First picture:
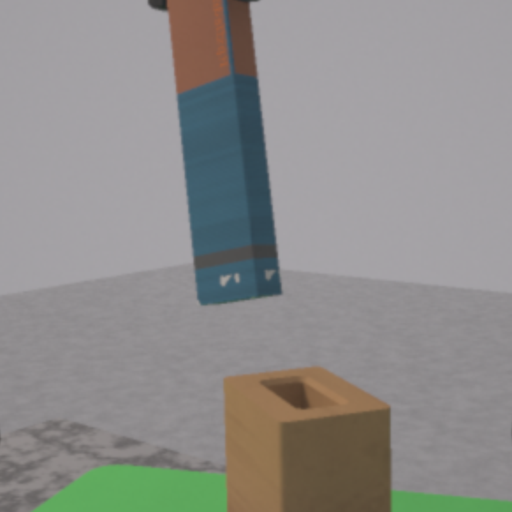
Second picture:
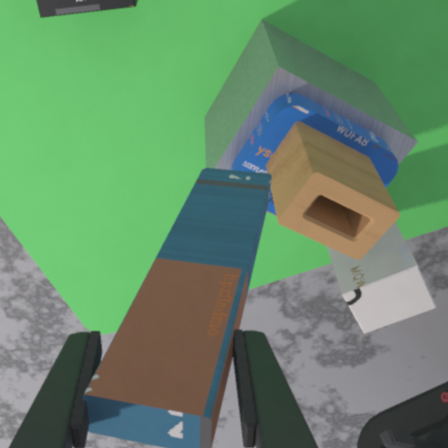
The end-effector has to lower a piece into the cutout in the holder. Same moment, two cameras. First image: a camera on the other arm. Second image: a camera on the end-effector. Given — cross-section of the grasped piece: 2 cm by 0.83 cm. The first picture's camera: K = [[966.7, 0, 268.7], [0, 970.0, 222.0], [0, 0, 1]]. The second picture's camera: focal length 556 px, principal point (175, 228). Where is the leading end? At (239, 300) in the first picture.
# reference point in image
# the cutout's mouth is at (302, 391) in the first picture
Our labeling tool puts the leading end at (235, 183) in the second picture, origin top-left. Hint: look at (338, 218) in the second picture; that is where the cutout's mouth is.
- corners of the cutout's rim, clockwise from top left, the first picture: (262, 381), (302, 376), (345, 402), (301, 408)
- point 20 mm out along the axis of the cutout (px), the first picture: (300, 287)
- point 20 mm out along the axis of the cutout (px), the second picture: (352, 256)
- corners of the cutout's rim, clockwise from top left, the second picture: (320, 195), (372, 220), (355, 240), (304, 215)
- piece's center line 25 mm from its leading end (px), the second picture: (220, 224)
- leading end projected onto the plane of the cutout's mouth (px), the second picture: (233, 165)
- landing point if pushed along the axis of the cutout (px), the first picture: (240, 348)
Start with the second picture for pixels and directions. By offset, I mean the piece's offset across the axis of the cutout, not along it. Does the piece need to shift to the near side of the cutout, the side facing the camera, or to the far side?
far
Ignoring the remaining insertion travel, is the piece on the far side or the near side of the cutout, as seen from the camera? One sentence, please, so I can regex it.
It is on the near side.
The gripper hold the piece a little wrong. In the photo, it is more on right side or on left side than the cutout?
Left side
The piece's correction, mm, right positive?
27.0 mm
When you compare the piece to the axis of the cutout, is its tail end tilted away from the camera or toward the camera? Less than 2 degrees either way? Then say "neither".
toward
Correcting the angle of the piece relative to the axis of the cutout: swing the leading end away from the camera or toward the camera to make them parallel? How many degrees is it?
toward, 9 degrees
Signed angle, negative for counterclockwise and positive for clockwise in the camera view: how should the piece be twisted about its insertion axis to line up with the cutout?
28°
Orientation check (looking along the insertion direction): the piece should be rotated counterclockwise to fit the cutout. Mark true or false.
False
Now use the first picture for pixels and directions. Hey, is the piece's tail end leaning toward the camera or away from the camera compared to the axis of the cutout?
away
